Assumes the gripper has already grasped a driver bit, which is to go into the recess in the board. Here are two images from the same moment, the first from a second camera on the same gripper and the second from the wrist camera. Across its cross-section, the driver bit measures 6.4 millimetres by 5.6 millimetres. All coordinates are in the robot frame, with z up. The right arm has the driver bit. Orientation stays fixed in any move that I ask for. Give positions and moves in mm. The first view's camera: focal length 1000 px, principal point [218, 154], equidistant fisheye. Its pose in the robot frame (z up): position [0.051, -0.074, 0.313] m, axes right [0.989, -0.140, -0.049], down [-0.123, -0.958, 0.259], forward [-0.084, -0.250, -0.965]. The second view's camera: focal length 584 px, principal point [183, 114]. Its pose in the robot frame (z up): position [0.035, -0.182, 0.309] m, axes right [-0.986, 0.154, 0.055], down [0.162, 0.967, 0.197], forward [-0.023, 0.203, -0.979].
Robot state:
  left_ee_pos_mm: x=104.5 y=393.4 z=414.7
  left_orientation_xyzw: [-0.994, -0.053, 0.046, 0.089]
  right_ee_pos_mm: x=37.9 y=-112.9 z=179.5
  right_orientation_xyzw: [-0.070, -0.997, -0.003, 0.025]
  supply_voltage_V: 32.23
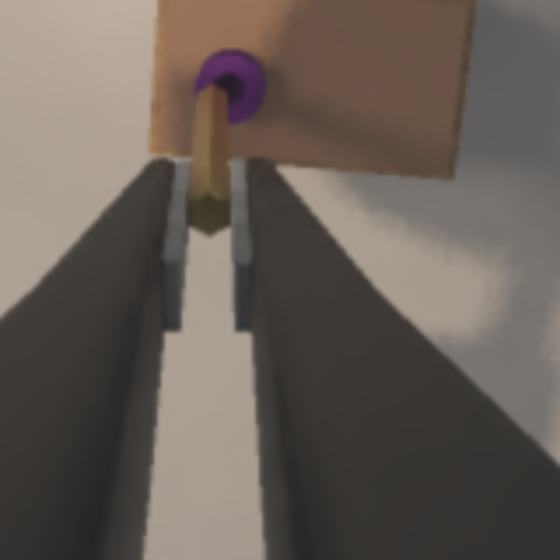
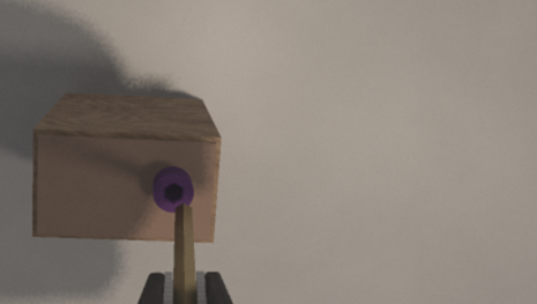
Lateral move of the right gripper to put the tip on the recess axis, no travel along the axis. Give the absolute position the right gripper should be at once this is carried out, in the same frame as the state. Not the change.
x=40.4 y=-114.3 z=179.5

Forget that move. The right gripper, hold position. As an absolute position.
x=37.9 y=-112.9 z=179.5
